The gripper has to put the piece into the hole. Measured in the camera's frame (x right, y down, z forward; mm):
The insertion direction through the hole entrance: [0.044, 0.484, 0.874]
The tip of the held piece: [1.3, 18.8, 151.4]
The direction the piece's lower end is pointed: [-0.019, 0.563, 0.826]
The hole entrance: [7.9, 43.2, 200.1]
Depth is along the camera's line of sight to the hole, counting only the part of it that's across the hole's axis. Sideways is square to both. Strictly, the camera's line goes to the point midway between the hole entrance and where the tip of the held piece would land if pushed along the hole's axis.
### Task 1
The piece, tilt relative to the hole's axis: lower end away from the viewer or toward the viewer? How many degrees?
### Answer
Toward, 5°
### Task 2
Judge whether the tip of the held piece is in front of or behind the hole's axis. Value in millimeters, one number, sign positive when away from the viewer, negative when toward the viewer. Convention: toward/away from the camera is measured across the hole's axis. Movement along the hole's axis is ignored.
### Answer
-2.0
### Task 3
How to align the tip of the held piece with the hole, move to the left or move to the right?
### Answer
Right
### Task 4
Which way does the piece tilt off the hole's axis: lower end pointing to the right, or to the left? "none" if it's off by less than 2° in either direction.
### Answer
Left
